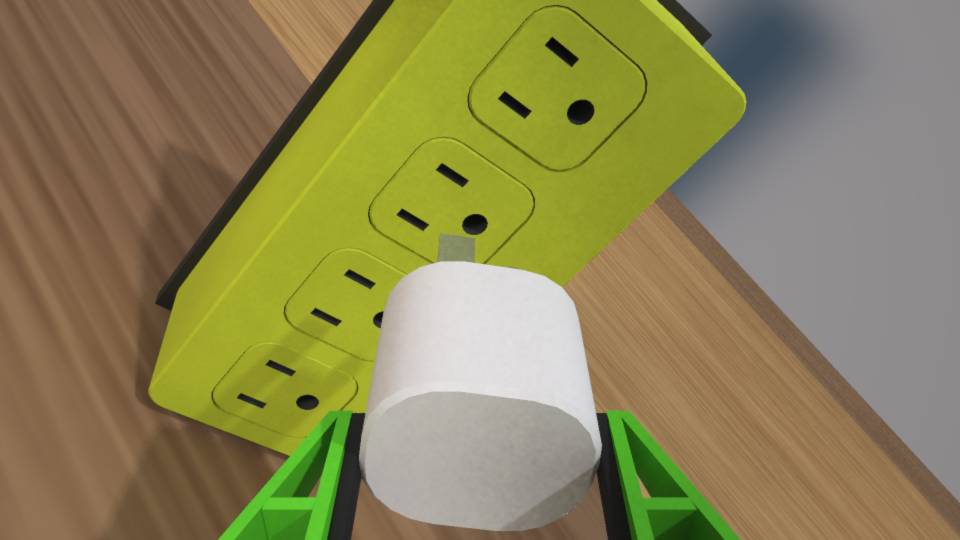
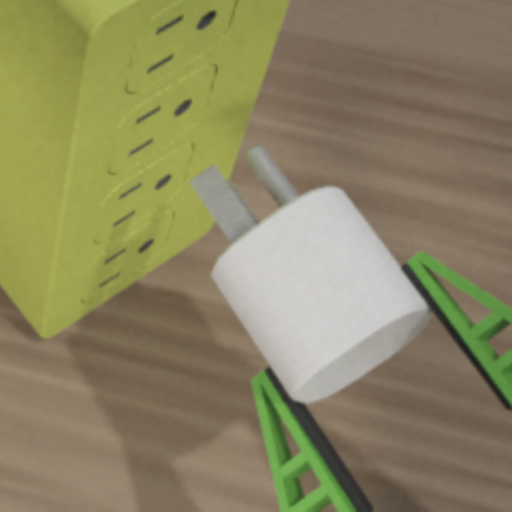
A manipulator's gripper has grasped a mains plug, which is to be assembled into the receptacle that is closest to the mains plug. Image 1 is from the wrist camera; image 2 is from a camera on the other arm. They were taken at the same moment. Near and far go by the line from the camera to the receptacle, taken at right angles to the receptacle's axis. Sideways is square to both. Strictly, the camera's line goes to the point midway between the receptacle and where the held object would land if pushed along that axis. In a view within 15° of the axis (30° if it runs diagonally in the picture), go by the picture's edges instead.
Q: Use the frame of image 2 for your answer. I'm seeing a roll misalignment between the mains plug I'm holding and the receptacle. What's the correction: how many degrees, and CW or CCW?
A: 30° CW
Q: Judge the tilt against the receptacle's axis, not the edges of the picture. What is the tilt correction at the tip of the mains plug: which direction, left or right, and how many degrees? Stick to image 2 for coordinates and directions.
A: Left, 8°
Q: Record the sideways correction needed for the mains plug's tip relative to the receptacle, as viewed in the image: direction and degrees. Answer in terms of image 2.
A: Left, 8°
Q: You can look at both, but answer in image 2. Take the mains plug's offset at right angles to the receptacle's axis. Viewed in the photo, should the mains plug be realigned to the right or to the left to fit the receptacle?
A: Left
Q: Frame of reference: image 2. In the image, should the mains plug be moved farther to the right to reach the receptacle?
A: No
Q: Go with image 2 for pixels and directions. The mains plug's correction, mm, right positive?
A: -3.7 mm
